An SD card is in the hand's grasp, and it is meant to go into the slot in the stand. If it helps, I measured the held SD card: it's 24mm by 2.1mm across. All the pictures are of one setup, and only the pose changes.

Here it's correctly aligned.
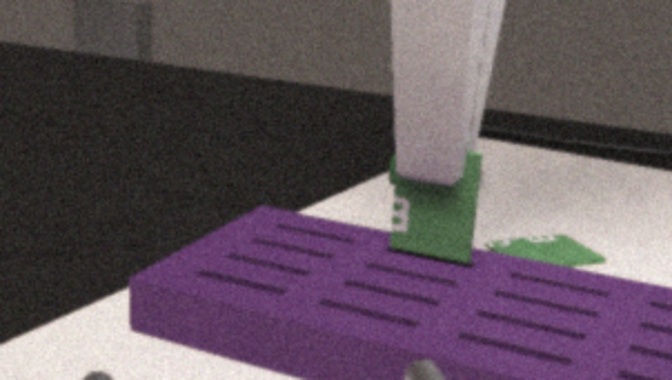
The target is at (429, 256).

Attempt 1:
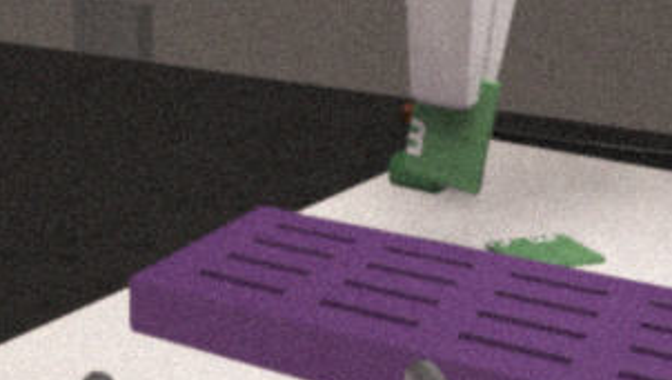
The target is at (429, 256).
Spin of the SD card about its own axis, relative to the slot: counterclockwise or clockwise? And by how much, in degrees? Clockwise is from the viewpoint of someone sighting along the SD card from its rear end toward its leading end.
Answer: Clockwise, 11.8°

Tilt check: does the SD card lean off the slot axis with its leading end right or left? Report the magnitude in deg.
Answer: Left, 4.4°

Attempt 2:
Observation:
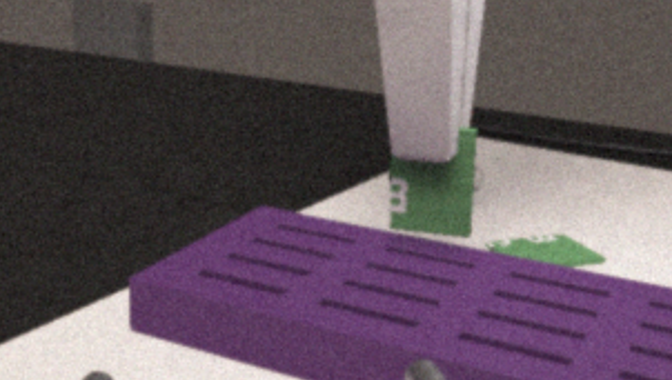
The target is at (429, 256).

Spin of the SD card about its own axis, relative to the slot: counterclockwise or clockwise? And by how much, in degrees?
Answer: Counterclockwise, 4.9°

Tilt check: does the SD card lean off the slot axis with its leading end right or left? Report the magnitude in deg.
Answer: Right, 2.8°

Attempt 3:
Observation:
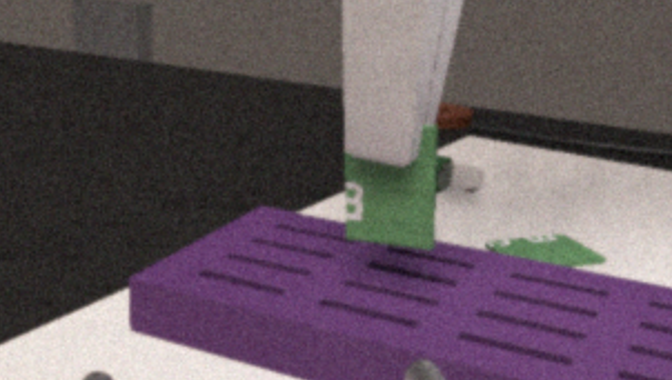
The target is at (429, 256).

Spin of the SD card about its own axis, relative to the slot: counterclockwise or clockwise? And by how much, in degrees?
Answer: 0.0°

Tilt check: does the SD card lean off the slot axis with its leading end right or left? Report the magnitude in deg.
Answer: Right, 3.7°

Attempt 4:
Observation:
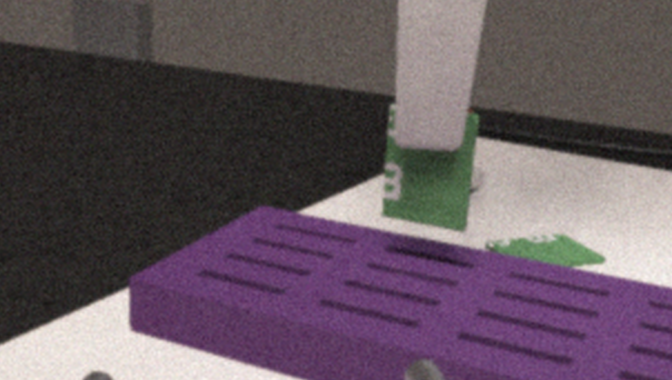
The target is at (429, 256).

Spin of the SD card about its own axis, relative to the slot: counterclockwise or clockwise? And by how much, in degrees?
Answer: 0.0°

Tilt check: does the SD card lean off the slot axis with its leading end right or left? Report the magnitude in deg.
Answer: 0.0°

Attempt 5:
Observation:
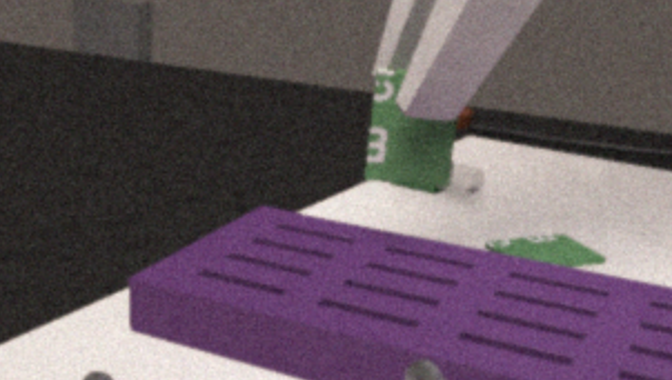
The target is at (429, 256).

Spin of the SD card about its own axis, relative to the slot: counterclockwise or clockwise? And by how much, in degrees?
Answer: Counterclockwise, 29.2°

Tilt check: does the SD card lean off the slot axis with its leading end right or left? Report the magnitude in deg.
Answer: Left, 2.5°

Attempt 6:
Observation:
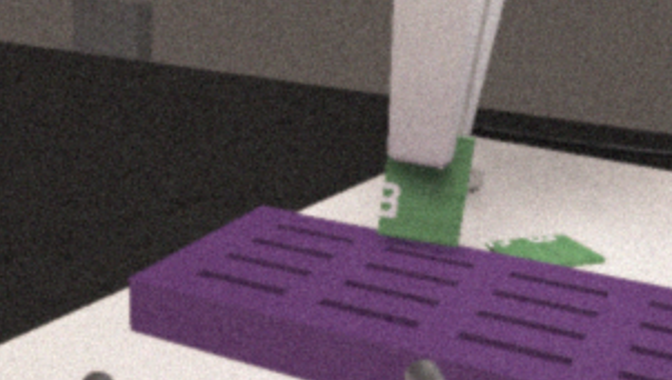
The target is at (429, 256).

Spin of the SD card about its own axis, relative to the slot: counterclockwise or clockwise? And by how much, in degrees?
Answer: Counterclockwise, 12.4°

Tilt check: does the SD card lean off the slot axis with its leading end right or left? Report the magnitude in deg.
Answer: Left, 3.3°

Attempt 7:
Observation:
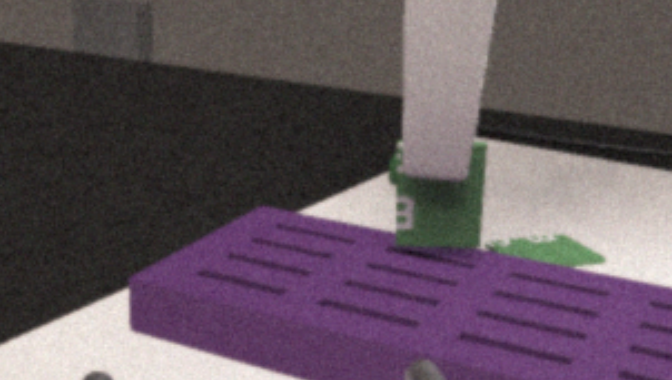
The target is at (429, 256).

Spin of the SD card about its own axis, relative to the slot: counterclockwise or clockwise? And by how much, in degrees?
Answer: Counterclockwise, 20.4°

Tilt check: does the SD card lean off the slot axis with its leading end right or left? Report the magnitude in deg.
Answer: Right, 2.7°
